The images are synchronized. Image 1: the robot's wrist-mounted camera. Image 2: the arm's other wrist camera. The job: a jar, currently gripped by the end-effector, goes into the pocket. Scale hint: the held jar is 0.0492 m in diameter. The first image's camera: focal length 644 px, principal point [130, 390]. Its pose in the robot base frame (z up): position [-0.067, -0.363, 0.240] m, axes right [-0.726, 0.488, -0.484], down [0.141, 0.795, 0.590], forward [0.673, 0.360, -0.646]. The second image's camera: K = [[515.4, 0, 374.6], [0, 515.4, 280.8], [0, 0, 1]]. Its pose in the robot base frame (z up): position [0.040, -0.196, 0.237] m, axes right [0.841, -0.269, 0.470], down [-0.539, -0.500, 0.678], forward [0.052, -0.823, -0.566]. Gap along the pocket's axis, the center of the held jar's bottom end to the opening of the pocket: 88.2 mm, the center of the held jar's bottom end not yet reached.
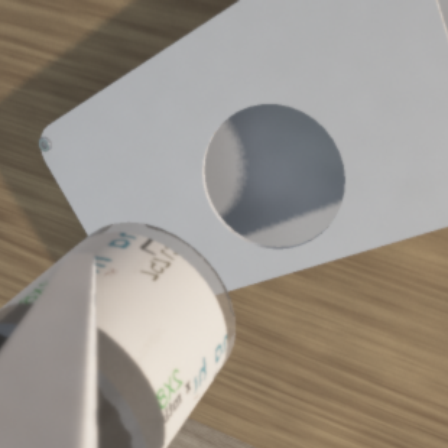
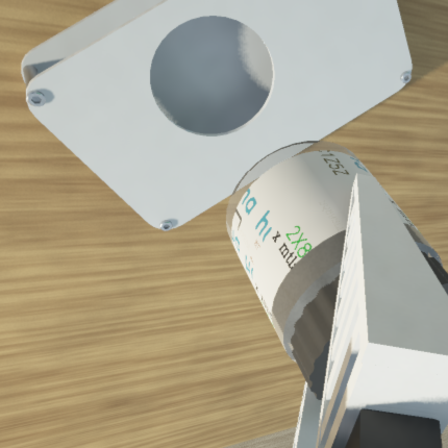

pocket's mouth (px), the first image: [270, 181]
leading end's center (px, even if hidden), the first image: [152, 305]
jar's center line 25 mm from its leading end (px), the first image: [104, 357]
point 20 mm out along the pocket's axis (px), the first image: [249, 204]
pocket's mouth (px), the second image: [215, 80]
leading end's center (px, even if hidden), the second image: [298, 204]
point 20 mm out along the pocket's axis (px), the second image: [230, 103]
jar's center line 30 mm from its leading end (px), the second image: [337, 264]
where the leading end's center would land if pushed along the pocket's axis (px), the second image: [218, 81]
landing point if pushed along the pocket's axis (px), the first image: [266, 180]
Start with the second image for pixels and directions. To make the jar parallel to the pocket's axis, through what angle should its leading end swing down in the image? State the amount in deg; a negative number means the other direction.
-0.1
